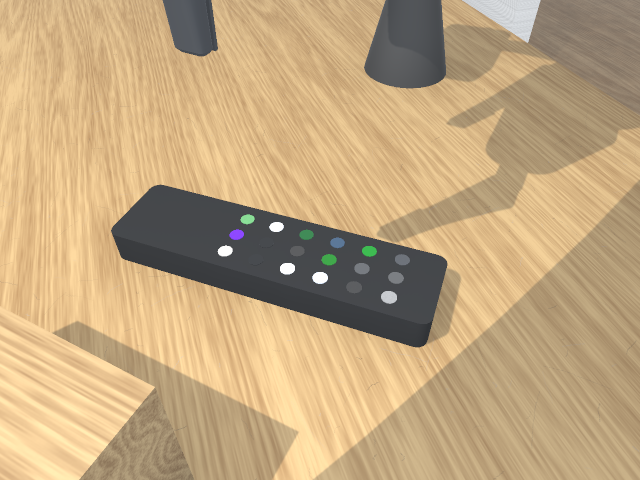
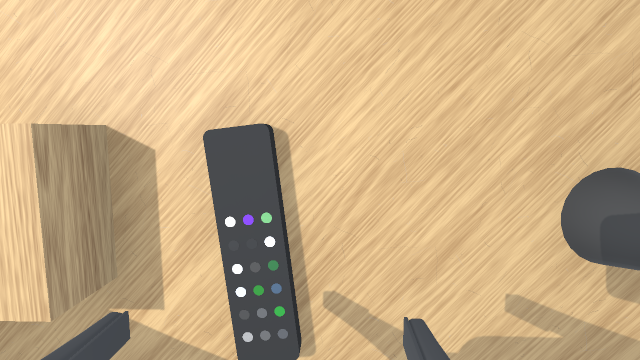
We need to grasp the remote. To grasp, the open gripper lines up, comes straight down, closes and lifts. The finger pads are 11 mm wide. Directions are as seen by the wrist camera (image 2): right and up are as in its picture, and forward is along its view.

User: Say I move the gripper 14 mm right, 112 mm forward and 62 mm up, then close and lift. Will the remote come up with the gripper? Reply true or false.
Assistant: false

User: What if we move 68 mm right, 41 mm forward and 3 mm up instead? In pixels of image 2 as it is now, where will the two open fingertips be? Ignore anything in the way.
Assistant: [308, 286] and [525, 290]
